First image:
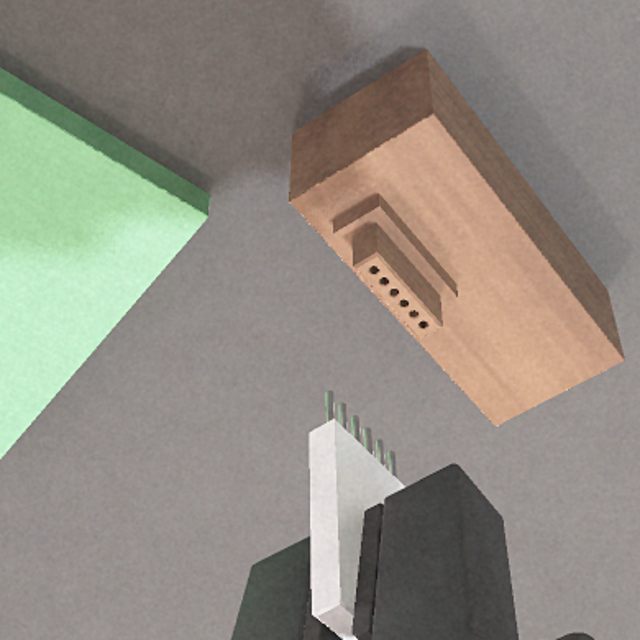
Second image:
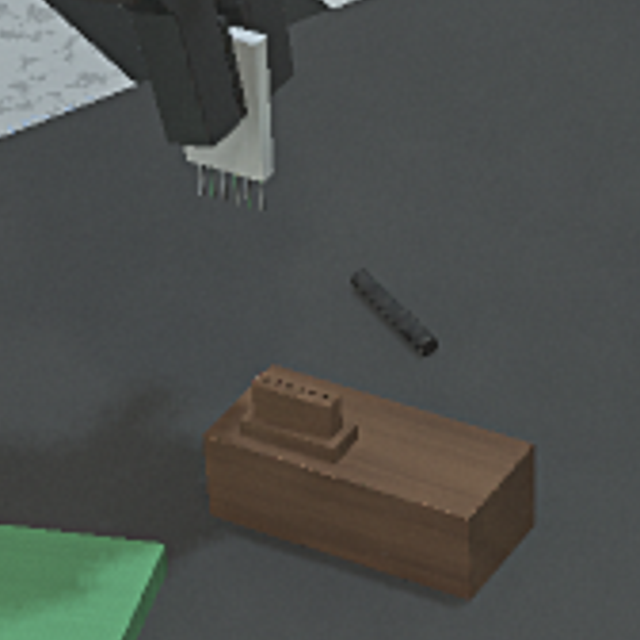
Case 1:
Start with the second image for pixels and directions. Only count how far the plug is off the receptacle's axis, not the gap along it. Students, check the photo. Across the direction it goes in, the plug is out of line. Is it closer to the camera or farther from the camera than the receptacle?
Farther
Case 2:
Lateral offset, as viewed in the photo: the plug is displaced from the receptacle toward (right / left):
Left
